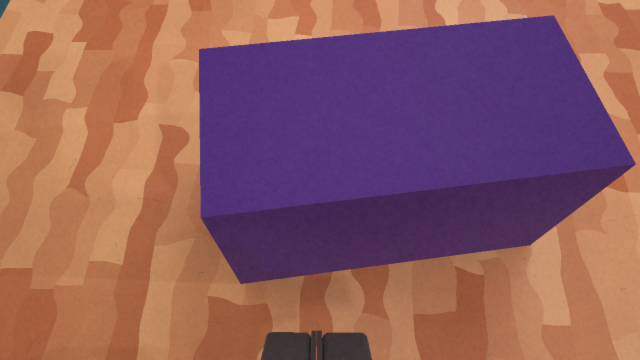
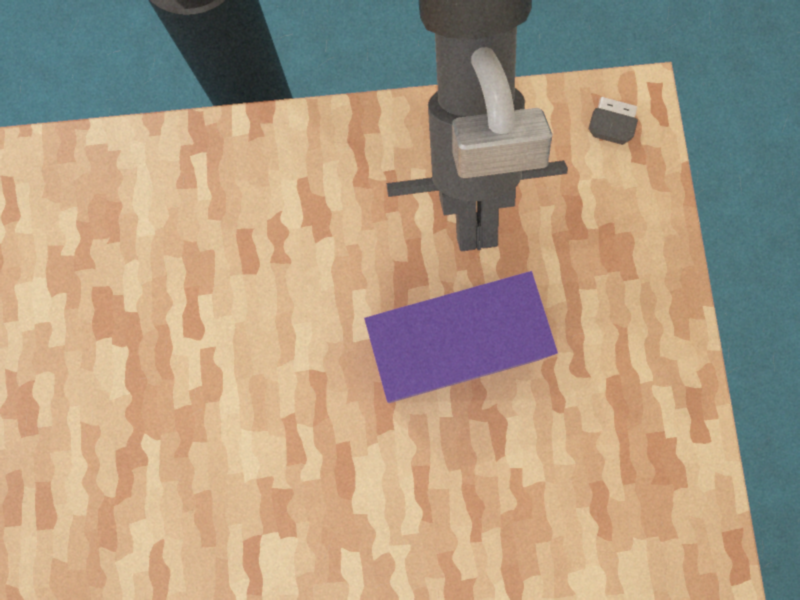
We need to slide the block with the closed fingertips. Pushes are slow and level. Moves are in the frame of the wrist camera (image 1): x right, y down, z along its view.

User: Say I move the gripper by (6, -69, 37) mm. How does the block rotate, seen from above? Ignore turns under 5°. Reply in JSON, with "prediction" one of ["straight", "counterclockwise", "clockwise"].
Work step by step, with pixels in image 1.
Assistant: The push goes from (316, 359) to (332, 133).
In image 1, it goes mostly up.
The center of mass is at (385, 159). Projected to the push's height, it's at (387, 153).
The push's line passes left of the center of mass.
Pushing up, left of the center of mass, turns it clockwise.
Answer: {"prediction": "clockwise"}
